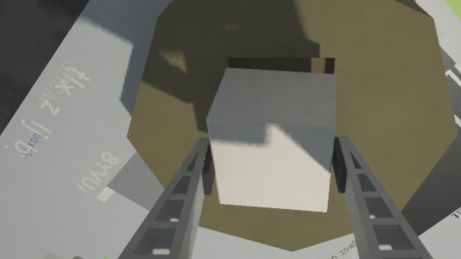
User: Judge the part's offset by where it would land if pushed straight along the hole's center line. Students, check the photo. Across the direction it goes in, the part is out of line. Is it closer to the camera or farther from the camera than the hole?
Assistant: Closer

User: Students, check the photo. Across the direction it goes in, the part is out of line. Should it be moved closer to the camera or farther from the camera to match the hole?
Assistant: Farther

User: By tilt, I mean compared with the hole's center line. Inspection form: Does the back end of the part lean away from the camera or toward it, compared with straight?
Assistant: The back end leans 8° away from the camera.

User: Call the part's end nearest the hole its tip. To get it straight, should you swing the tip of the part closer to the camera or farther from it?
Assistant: farther

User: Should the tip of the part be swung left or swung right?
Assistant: It should be swung left.

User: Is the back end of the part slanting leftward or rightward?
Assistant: It slants leftward.
